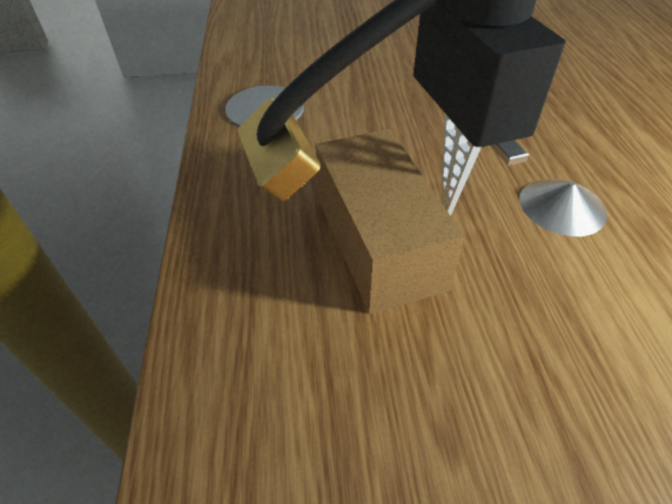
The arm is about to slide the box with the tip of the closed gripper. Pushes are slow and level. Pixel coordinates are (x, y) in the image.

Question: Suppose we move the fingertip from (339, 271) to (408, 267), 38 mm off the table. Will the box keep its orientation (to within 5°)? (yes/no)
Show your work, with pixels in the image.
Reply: In the image, it goes mostly right.
The center of mass is at (380, 215). Projected to the push's height, it's at (381, 208).
The push's line passes below the center of mass.
Pushing right, below the center of mass, turns it counterclockwise.
Answer: no
